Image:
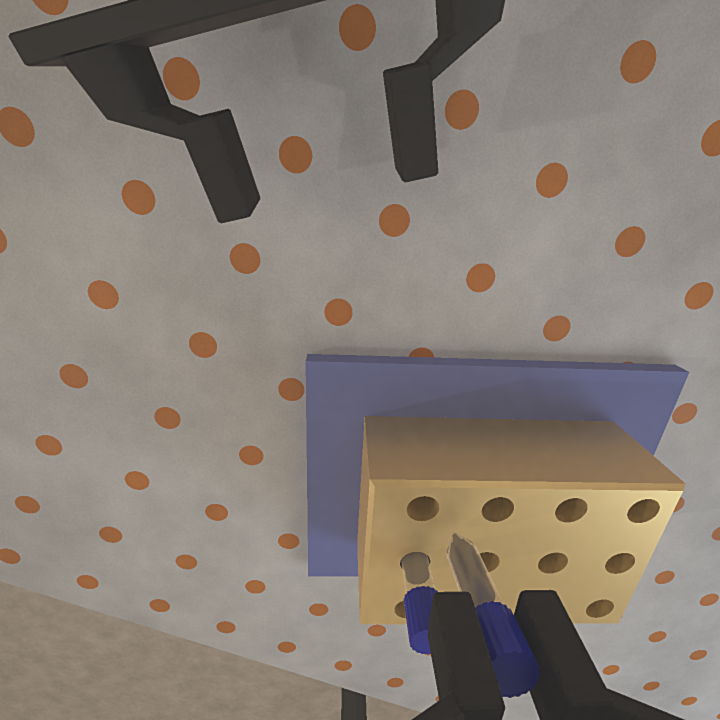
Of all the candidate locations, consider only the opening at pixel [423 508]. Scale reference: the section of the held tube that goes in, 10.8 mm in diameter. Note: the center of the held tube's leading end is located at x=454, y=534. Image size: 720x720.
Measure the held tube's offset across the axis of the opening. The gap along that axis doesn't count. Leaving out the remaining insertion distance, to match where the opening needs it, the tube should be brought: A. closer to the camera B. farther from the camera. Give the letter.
A
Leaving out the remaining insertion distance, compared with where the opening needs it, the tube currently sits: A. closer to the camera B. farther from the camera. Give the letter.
B
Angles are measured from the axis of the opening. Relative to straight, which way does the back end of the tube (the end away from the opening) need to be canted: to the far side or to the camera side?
Far side
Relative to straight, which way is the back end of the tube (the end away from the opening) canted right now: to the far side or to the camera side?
Camera side
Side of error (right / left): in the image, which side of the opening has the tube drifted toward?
Right
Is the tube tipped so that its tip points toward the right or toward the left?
Its tip points toward the left.
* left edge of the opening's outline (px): x=407, y=512
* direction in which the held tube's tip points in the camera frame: [-0.02, -0.19, 0.98]
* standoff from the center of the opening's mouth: 3 mm
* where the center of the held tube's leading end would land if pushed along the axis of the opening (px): x=452, y=528
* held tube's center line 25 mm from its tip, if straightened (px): x=474, y=599
